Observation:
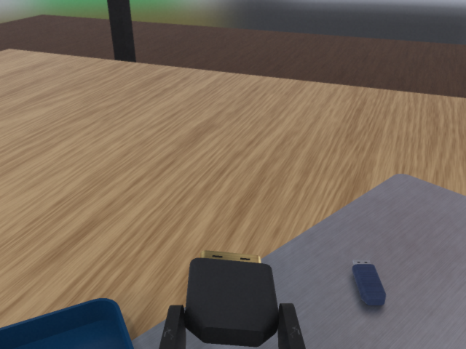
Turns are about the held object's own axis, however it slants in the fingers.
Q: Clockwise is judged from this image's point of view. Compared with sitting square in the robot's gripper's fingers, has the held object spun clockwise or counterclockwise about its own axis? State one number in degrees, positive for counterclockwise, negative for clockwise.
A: -8
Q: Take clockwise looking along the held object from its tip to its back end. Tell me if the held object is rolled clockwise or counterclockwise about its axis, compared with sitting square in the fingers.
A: Counterclockwise
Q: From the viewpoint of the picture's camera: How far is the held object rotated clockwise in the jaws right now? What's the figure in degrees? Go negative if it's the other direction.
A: 8
